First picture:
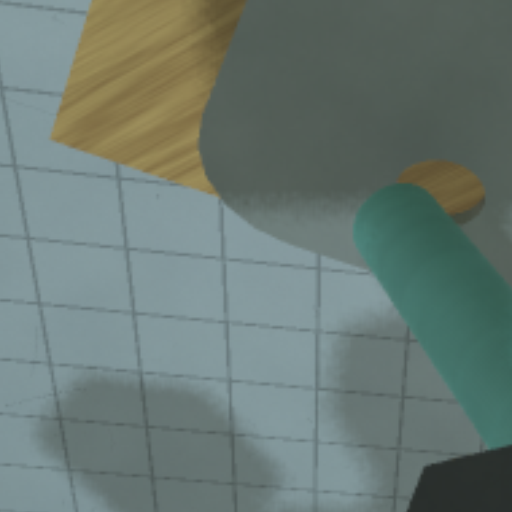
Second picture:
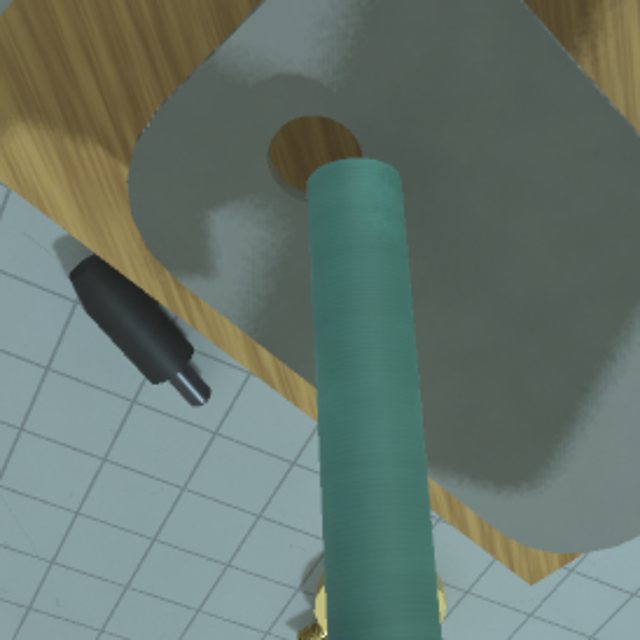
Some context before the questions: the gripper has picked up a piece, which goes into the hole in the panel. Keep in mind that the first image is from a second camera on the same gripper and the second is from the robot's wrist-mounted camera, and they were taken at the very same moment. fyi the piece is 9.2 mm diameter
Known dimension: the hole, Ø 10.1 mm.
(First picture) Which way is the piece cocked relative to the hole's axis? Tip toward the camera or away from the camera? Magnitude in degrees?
Away, 23 degrees
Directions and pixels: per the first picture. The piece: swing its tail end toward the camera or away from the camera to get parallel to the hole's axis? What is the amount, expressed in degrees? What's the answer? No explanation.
Away, 23 degrees
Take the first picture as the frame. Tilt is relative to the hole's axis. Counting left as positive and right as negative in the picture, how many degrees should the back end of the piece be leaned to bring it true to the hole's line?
23°
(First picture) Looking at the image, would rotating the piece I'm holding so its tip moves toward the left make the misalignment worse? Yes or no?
Yes
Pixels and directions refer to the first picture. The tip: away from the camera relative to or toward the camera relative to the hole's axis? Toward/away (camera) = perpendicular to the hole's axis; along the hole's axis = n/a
Toward
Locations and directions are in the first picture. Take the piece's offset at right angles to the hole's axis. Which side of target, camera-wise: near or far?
Near.
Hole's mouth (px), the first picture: [440, 194]
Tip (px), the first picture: [396, 224]
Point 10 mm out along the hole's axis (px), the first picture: [427, 260]
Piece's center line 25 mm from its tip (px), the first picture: [488, 345]
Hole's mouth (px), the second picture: [315, 160]
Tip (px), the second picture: [354, 183]
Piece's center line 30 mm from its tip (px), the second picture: [374, 487]
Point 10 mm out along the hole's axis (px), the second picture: [308, 205]
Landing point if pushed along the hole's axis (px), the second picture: [357, 146]
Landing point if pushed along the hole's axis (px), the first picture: [409, 169]
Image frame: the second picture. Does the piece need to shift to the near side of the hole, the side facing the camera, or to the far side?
far
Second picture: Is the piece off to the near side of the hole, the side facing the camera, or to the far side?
near
